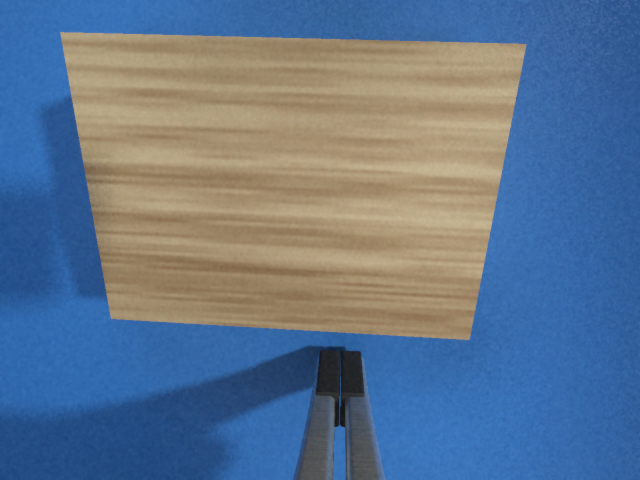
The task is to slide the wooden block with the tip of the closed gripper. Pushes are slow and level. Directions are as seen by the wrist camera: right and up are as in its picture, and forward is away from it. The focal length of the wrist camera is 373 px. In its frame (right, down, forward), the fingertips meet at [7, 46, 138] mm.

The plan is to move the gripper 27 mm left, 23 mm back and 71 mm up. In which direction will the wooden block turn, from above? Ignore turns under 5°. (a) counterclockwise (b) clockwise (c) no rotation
b

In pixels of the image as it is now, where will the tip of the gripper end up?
[255, 158]

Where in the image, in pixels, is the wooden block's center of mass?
[297, 185]

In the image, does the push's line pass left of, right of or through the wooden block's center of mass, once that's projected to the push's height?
Left of it
